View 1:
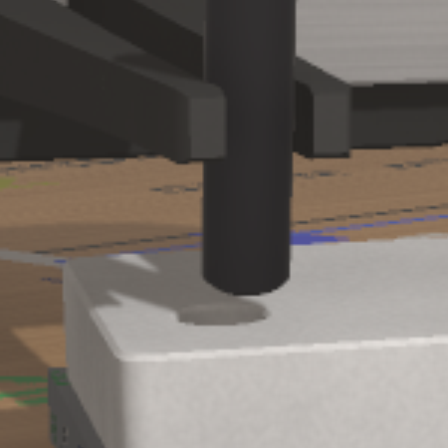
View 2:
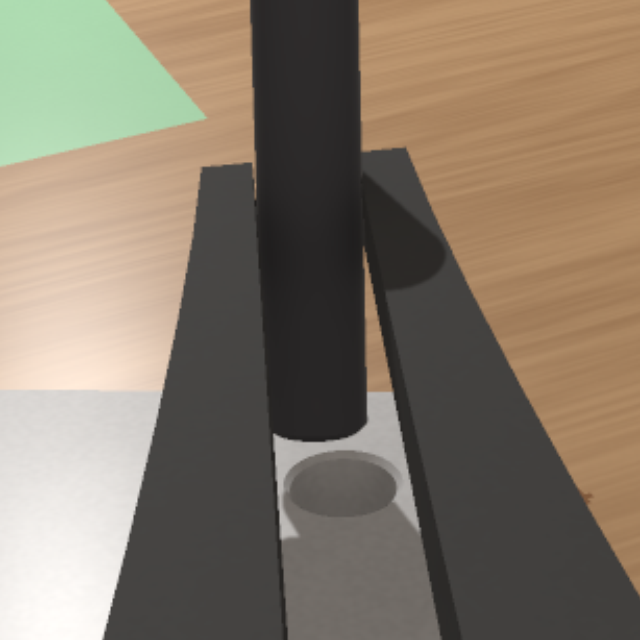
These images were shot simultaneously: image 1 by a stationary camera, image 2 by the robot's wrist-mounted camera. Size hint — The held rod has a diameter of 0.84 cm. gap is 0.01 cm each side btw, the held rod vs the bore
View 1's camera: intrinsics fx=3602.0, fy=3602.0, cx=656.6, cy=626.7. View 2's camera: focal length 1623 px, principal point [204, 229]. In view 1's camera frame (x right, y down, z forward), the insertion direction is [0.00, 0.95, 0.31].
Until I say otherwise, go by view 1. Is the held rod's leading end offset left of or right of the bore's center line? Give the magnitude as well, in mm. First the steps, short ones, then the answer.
Tip at [245, 279], bore at [220, 314]
Gap along the axis ≈ 3.8 mm
Pushed straight in, it lands at [247, 317]
Its miss has a component of 26.2 px right
Scale that way ≈ 10.43 px/mm
Offset = 26.2 / 10.43 = 2.5 mm
Final answer: Right, 2.5 mm
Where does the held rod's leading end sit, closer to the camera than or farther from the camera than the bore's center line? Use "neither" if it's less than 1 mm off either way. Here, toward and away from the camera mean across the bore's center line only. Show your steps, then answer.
View 1: tip at [245, 279], bore at [220, 314]
View 2: tip at [315, 428], bore at [343, 482]
Let g be the gap along the axis, d the offset away from view 1's camera, and s the offset to the right in view 1
s ≈ 2.5 mm
In view 1 it looks 3.3 mm out along the axis: 0.97 g + 0.22 d = 3.3
In view 2 it looks 4.4 mm out along the axis: 0.83 g - 0.54 d + 0.13 s = 4.4
Solving: g = 3.8 mm, d = -1.7 mm
Final answer: Closer
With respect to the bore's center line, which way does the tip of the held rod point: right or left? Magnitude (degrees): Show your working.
Tip at [245, 279]
20 mm back along its center line: [248, 86]
If it were straight, that would be at [239, 71]
The difference has a component of 9.1 px right
At about 10.74 px/mm, that's 9.1 / 10.74 = 0.8 mm
Its rear end leans asin(0.8 / 20) = 2° that way, so its tip points left
Final answer: Left, 2°
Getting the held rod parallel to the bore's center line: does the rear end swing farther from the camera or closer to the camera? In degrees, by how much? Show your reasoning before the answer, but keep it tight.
If it were straight, the held rod would be seen about 78° from end-on
It's seen about 63° from end-on
Its rear end leans 78 - 63 = 15° closer to the camera, so its tip points farther from the camera
Final answer: Farther, 15°
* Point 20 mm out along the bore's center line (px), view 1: [213, 108]
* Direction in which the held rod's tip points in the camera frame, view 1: [-0.07, 0.85, 0.53]
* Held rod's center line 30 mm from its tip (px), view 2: [305, 59]
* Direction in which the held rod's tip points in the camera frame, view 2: [0.04, 0.98, 0.18]
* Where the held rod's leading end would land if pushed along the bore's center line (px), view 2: [317, 468]
